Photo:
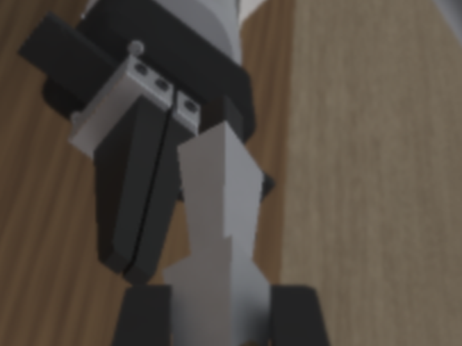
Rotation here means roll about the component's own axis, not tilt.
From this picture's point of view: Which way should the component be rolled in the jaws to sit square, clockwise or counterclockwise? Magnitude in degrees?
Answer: clockwise, 32 degrees
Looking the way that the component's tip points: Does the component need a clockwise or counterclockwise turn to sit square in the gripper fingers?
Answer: clockwise
